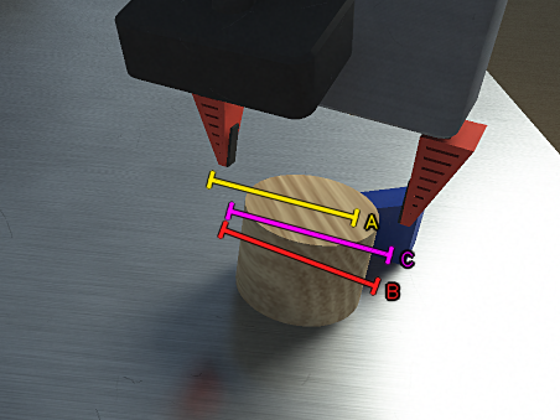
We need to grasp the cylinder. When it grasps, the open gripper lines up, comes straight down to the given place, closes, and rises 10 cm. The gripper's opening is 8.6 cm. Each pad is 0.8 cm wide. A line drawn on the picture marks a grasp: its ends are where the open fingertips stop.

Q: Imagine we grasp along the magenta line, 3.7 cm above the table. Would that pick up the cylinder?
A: Yes.
